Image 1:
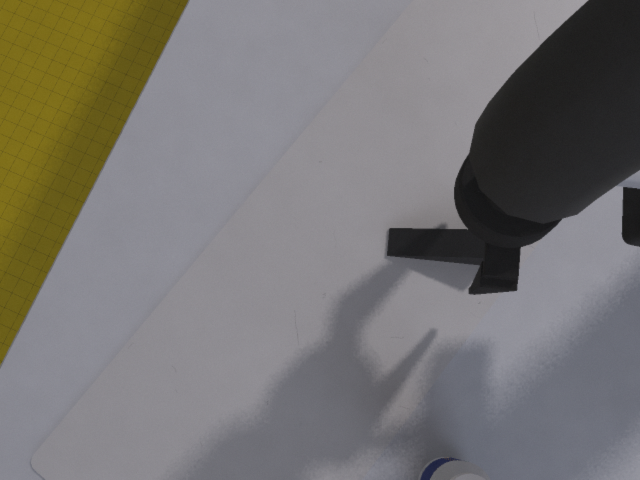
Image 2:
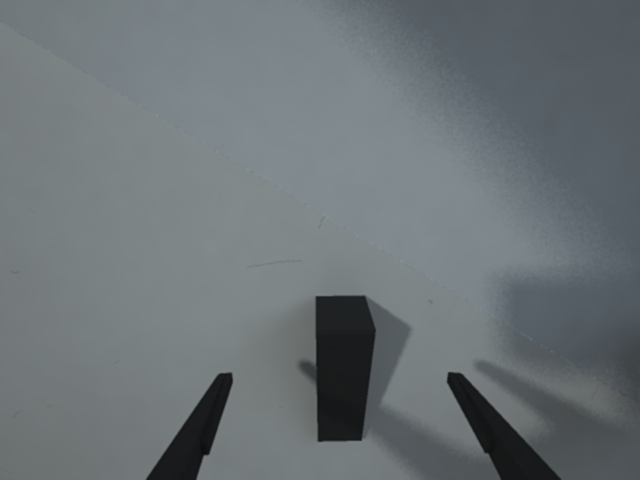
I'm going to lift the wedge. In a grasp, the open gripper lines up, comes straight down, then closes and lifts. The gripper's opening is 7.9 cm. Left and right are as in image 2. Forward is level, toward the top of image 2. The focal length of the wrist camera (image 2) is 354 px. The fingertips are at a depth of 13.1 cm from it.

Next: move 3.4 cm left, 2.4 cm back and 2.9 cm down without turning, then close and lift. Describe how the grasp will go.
A finger hits the wedge on the way in.

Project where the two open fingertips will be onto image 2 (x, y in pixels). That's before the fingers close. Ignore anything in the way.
[176, 381] and [346, 381]

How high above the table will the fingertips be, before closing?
0.7 cm

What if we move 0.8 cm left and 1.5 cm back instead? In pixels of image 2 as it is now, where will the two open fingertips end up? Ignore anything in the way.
[213, 410] and [420, 409]
